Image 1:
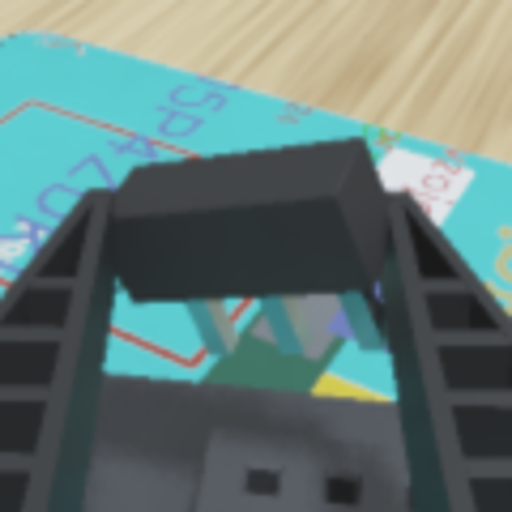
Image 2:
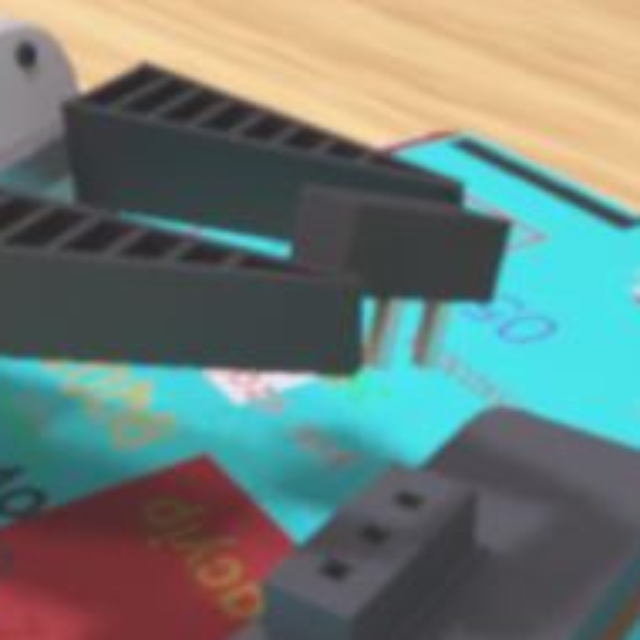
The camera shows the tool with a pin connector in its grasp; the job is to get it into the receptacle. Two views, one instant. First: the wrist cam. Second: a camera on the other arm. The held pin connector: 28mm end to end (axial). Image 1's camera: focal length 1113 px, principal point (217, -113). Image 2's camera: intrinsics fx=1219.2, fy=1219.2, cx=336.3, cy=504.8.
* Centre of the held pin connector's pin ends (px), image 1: (297, 344)
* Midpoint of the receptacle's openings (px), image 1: (341, 487)
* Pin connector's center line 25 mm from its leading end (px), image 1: (231, 194)
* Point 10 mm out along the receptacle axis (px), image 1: (343, 435)
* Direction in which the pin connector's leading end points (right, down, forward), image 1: [0.37, 0.90, 0.23]
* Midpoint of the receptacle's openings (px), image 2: (374, 531)
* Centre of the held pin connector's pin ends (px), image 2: (375, 367)
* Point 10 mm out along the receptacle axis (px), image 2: (374, 486)
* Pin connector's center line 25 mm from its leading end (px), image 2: (408, 219)
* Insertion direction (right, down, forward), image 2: [0.01, 0.80, 0.60]
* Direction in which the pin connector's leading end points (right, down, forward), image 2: [-0.21, 0.92, 0.33]
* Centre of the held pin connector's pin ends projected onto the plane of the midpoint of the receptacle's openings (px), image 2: (374, 504)
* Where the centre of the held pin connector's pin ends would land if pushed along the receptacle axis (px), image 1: (295, 505)
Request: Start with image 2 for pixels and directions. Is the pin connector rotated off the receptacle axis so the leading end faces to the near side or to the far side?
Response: Near side
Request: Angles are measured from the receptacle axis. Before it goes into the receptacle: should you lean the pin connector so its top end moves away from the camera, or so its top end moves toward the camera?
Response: toward
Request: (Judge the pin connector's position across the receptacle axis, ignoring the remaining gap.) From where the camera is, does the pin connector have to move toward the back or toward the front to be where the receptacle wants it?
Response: front
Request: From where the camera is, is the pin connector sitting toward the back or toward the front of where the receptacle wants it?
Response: back
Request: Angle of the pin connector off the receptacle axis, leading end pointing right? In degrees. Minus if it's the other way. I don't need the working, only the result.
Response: -12
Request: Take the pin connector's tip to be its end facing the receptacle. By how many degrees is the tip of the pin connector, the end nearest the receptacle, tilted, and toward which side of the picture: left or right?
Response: 12° to the left
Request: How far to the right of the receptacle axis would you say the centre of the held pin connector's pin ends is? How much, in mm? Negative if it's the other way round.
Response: 0
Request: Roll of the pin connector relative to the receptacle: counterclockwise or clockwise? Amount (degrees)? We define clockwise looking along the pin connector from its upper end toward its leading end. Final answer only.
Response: Clockwise, 15°
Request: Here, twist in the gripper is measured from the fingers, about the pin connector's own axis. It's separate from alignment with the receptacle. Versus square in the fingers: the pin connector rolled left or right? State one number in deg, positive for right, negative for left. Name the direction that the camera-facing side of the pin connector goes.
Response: -23
